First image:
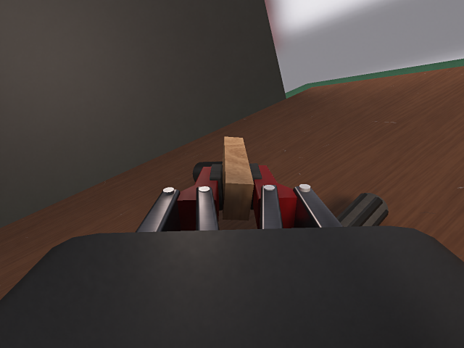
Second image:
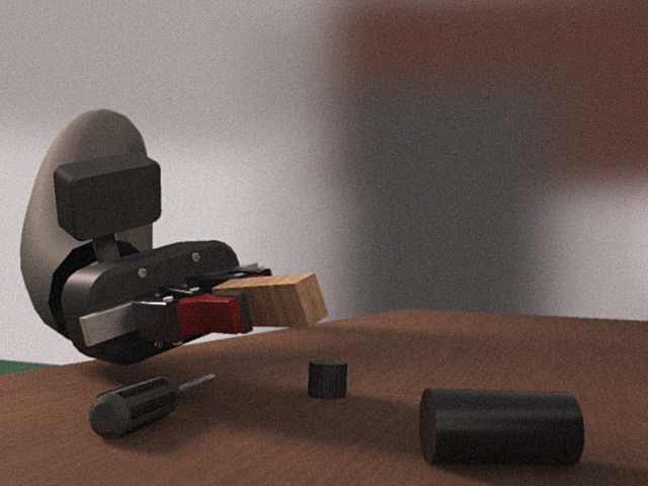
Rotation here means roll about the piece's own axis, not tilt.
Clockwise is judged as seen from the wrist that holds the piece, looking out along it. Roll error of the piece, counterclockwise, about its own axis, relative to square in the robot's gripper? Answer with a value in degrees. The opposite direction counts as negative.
-6

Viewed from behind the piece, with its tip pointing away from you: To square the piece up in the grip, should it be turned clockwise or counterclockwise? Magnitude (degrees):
Counterclockwise, 6°
